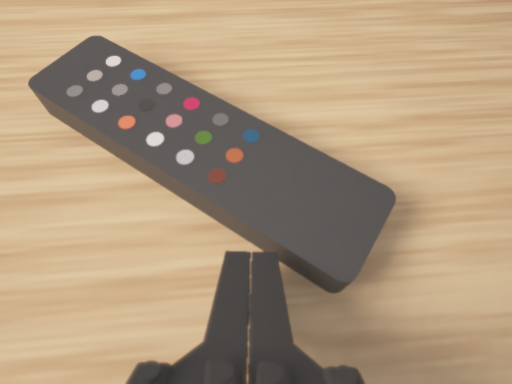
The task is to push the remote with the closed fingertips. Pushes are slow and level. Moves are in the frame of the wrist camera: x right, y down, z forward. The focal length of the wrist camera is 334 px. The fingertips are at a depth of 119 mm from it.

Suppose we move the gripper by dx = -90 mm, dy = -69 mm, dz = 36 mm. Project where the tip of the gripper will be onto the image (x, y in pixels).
[56, 110]

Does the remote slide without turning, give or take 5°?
Yes
